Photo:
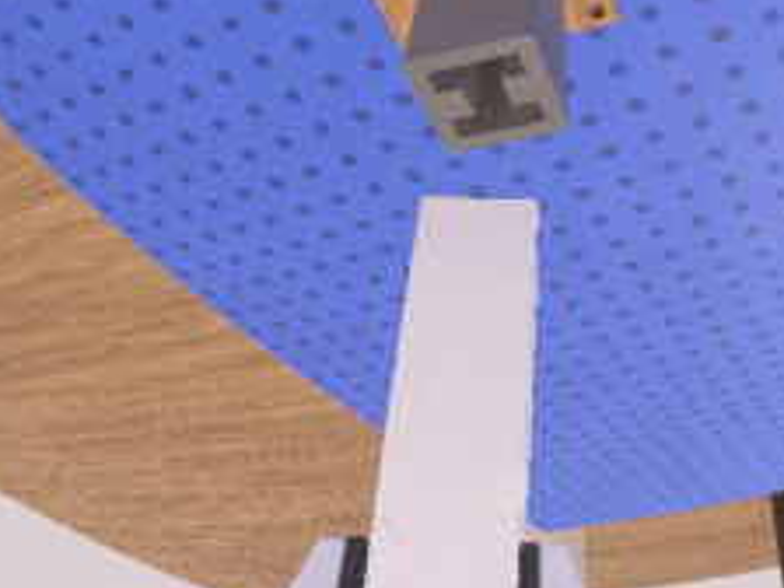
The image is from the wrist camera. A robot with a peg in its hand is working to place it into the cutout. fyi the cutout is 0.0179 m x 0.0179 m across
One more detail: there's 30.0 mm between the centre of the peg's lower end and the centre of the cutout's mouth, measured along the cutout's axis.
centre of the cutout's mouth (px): [487, 97]
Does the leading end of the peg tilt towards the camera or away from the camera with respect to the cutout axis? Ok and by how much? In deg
towards, 1 degree
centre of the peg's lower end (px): [483, 227]
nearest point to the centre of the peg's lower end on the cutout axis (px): [477, 225]
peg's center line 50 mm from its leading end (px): [455, 526]
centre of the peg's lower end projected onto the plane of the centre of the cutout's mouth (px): [492, 100]
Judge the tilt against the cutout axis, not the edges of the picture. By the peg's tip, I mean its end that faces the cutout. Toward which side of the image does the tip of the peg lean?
Right
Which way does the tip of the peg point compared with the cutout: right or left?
Right
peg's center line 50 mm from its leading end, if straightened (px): [466, 526]
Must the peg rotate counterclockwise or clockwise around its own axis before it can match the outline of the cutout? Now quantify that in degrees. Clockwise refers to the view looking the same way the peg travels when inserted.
counterclockwise, 16 degrees
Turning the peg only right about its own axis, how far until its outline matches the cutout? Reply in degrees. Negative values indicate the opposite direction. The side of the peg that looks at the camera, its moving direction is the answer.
-16
